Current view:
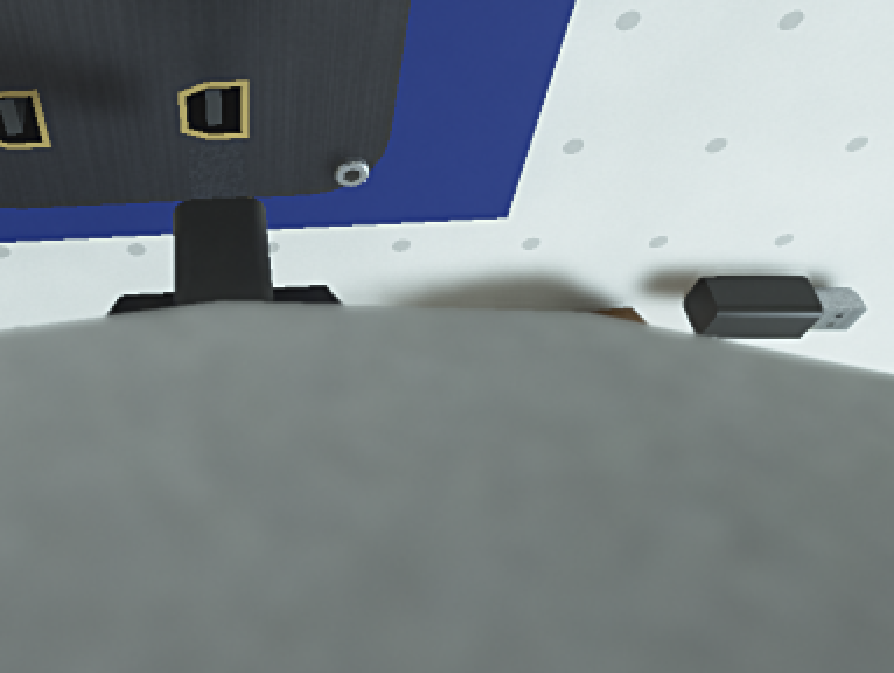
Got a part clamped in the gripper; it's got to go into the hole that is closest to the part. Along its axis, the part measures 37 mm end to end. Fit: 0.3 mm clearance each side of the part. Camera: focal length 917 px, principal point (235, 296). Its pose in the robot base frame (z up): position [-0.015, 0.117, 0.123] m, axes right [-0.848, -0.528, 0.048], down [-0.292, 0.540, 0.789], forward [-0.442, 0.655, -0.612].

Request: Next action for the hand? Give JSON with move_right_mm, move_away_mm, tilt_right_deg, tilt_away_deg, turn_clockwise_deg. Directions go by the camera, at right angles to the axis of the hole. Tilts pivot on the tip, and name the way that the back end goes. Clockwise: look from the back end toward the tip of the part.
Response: {"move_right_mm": 0.0, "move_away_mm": 0.3, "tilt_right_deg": 0, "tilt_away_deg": 0, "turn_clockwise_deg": 0}

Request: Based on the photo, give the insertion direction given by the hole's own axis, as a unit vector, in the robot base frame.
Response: [0.00, 0.00, -1.00]

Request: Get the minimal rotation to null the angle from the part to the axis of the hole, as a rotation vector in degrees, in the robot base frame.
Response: [0, 0, 0]
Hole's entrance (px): (214, 111)
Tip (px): (216, 162)
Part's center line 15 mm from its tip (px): (221, 245)
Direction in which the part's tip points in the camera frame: [-0.05, -0.79, 0.61]
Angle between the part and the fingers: 26°

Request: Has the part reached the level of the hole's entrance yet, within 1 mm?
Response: No
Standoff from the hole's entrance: 11 mm
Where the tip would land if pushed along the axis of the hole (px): (214, 109)
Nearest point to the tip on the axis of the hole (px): (216, 163)
